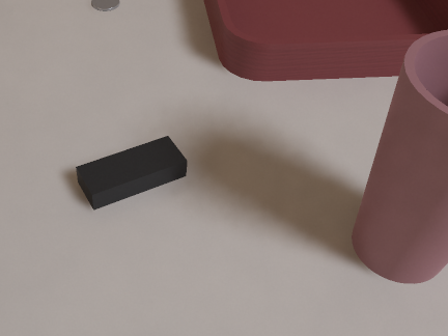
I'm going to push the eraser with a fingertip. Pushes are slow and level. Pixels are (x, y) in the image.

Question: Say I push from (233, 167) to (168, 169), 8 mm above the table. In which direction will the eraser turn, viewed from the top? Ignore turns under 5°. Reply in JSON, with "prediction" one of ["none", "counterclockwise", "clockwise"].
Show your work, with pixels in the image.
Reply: In the image, it goes mostly left.
The center of mass is at (132, 171).
The push's line passes through the center of mass.
Pushing left, through the center of mass, slides it with almost no turn.
Answer: {"prediction": "none"}
